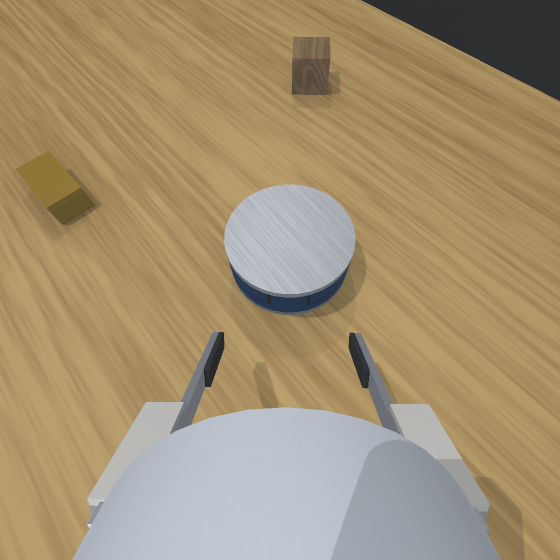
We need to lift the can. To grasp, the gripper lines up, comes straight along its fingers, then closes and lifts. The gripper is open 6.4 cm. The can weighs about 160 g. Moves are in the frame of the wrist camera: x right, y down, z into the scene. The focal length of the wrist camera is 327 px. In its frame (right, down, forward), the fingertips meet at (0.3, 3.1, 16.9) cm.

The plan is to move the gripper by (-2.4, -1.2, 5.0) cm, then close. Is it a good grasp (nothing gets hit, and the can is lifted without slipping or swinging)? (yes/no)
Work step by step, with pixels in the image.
Open fingertips: (201, 307) and (297, 307)
Their height above the table: 0.9 cm
Way in: a finger hits the can at (298, 305).
Answer: no

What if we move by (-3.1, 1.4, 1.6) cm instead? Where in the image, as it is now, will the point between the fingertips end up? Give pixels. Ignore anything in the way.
(229, 359)

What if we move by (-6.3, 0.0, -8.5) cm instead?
(45, 400)

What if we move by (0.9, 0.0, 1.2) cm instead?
(301, 335)

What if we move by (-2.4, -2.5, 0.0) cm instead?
(240, 291)

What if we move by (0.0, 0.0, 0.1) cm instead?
(286, 339)

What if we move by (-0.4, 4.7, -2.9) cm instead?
(278, 463)

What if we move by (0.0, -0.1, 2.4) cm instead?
(285, 331)
